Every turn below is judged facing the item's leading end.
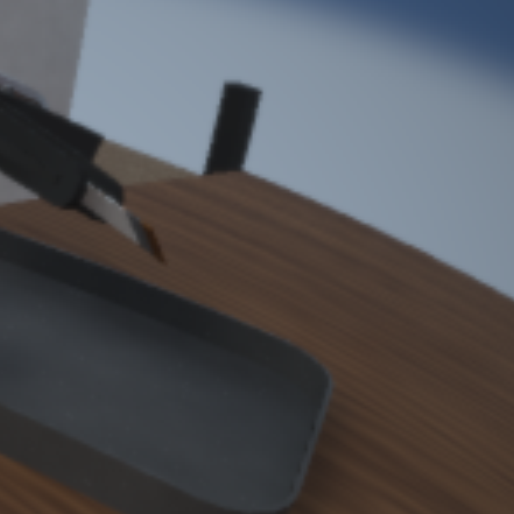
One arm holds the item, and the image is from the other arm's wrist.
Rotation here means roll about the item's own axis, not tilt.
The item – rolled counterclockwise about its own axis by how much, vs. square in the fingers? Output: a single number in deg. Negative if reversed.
-32
